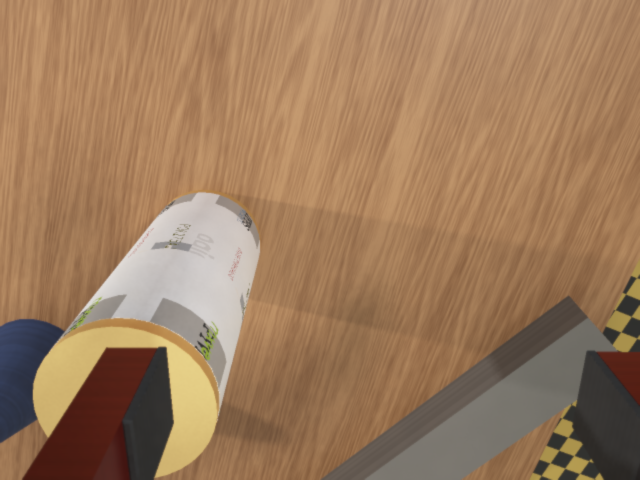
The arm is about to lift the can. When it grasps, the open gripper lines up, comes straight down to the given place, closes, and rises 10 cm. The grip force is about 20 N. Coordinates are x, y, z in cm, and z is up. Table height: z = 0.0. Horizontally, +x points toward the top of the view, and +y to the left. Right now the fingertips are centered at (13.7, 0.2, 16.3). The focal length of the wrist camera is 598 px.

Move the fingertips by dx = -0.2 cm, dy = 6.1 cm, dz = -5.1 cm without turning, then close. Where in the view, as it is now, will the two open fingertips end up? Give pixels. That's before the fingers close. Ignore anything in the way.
(13, 293) and (314, 295)

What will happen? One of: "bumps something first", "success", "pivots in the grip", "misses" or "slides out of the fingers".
slides out of the fingers
